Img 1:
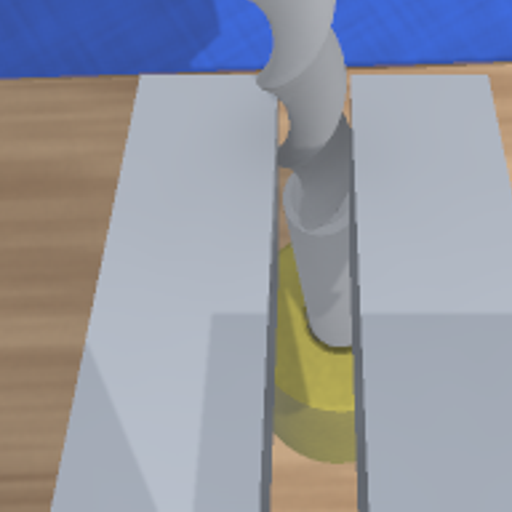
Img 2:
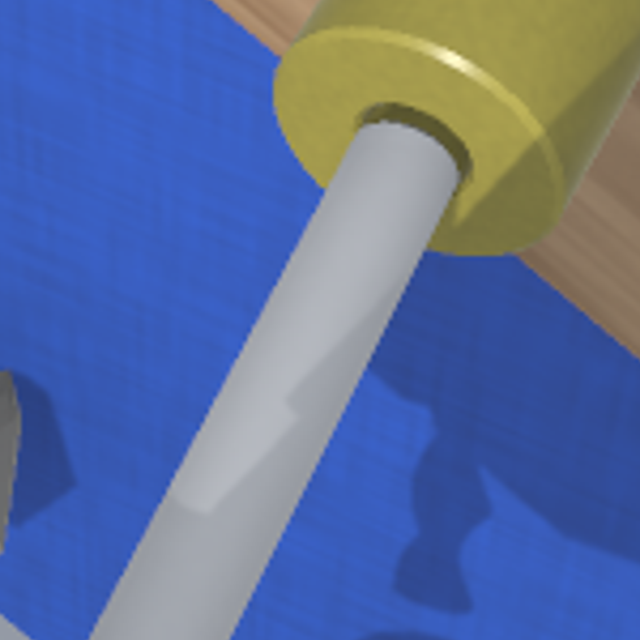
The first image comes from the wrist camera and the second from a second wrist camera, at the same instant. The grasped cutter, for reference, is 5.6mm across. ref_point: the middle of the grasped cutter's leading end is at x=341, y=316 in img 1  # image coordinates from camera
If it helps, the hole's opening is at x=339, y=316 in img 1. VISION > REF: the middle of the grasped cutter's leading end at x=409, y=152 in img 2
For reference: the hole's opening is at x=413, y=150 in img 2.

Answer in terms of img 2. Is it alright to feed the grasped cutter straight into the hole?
Not yet. Swing the grasped cutter's back end 3° left, pivoting on its leading end. Then push it straight in.

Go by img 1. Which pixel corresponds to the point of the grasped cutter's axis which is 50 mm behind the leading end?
x=306, y=110

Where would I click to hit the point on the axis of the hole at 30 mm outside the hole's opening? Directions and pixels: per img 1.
x=344, y=207

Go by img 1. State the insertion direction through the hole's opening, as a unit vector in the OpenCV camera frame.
[0.00, 0.51, 0.86]

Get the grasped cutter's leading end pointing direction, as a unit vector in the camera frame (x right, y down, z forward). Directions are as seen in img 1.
[0.06, 0.51, 0.86]

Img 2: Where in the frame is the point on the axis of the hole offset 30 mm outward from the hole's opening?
x=129, y=622

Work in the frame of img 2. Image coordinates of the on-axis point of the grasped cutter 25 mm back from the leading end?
x=201, y=557

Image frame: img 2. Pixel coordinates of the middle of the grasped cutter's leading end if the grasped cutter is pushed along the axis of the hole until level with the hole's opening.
x=412, y=148

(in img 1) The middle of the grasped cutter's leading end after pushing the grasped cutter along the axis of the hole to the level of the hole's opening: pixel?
x=340, y=316
